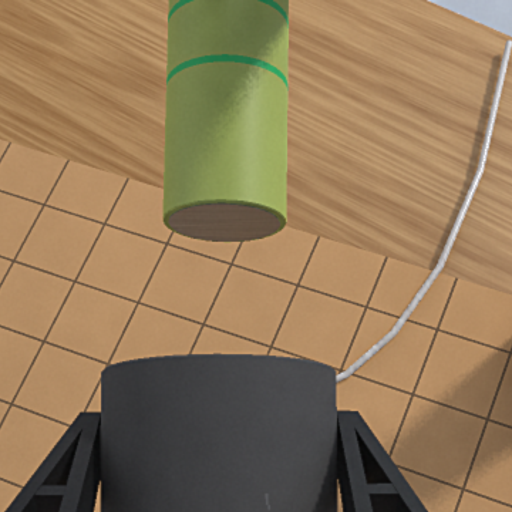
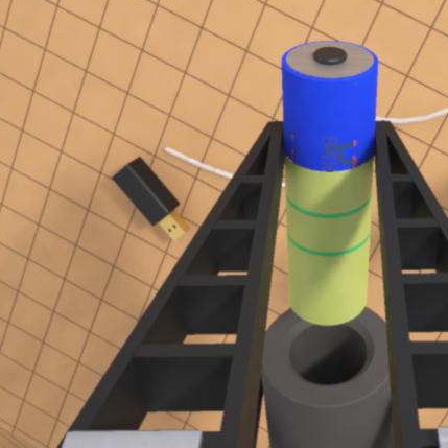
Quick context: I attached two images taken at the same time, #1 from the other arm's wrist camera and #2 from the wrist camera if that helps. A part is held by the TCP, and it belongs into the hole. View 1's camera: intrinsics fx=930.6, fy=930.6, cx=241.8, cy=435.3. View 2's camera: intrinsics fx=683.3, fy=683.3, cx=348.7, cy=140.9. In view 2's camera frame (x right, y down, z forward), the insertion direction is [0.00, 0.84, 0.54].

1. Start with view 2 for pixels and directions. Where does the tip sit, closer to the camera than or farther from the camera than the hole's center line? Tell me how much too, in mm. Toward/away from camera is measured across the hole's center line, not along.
closer, 4.1 mm
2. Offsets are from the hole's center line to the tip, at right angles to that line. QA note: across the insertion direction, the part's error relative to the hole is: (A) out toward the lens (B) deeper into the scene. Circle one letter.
A
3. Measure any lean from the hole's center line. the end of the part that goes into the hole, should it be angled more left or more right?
right
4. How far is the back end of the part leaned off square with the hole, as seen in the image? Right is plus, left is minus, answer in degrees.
2°
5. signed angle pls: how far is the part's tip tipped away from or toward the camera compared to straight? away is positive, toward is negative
-2°
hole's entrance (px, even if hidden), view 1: (219, 372)
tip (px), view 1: (224, 224)
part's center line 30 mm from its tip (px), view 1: (227, 56)
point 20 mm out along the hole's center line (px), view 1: (218, 258)
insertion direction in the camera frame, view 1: [0.01, 1.00, -0.08]
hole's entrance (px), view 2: (328, 347)
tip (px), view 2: (327, 297)
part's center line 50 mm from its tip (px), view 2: (329, 137)
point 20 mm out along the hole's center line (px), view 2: (326, 298)
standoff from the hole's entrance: 24.9 mm
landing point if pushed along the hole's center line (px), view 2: (329, 358)
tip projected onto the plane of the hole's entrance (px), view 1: (225, 369)
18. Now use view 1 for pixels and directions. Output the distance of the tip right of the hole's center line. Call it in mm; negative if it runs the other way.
1.0
